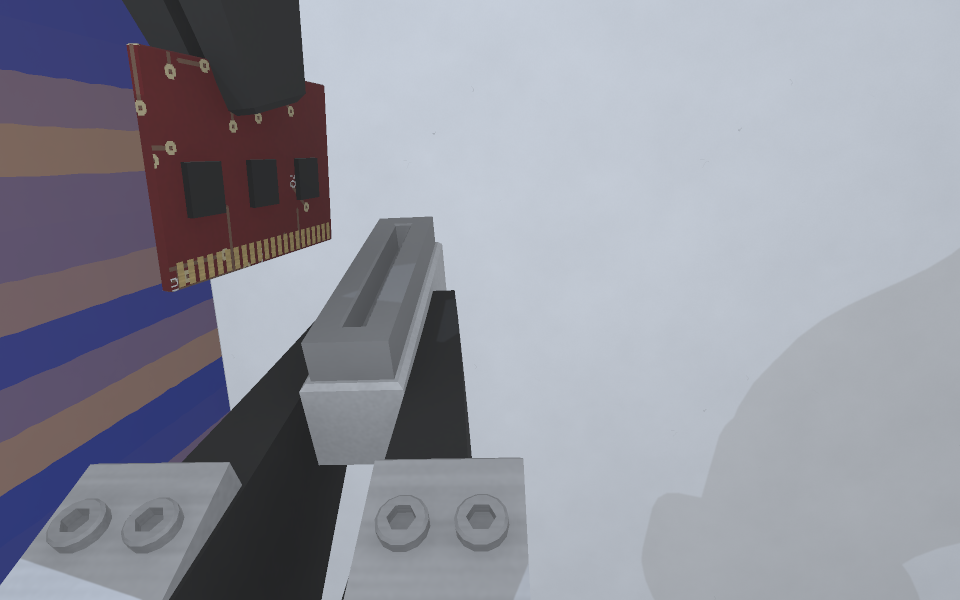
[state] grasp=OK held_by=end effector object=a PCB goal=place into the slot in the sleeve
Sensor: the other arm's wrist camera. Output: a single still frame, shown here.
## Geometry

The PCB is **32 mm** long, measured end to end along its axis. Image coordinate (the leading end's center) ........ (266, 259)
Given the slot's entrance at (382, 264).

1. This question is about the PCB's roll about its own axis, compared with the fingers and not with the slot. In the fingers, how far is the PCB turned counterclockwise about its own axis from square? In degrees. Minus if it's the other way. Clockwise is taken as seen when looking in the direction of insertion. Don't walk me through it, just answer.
3
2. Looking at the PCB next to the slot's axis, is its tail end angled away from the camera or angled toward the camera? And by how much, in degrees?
away, 9°
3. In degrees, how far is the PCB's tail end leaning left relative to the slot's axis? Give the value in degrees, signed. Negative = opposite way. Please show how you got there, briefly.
Leading end at (266, 259)
20 mm back along its center line: (256, 146)
If it were straight, that would be at (236, 148)
The difference has a component of 18.4 px right
At about 6.35 px/mm, that's 18.4 / 6.35 = 2.9 mm
Its tail end leans asin(2.9 / 20) = 8° that way, so its leading end points left
So: -8
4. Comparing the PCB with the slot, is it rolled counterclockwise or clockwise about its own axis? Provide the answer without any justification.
clockwise
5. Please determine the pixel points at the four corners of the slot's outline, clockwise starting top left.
(395, 224), (410, 223), (364, 325), (341, 326)
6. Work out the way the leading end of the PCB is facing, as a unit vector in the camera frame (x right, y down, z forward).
[-0.04, 0.96, 0.29]
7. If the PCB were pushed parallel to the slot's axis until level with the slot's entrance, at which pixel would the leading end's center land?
(272, 282)
